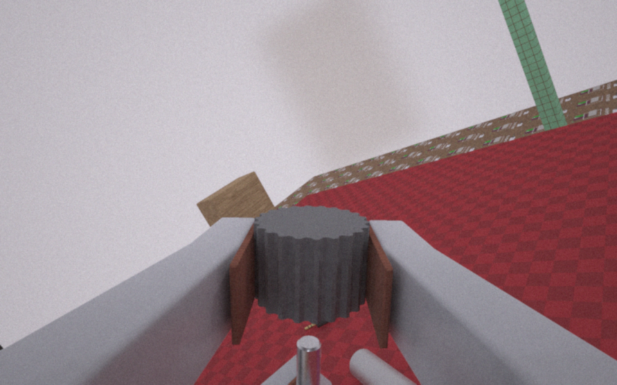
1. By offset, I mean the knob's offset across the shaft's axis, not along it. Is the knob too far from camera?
No

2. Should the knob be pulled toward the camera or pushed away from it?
pushed
